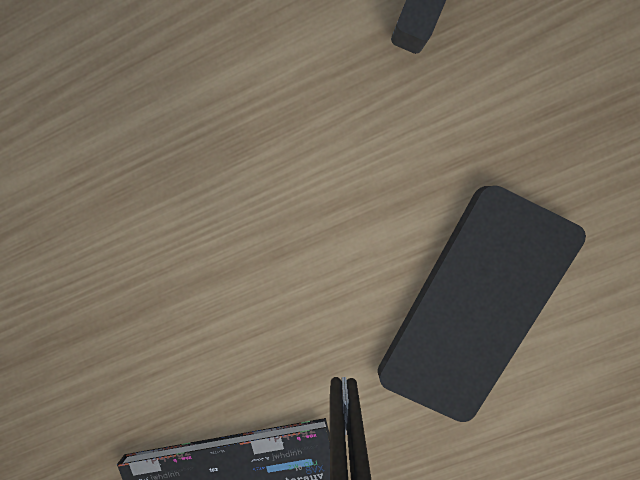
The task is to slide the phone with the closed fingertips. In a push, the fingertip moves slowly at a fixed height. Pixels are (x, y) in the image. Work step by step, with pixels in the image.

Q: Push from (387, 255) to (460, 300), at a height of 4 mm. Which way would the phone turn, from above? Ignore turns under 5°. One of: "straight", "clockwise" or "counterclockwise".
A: Center of mass: (474, 309)
The line of the push goes through the center of mass.
That leaves almost no lever to turn it.
Answer: straight
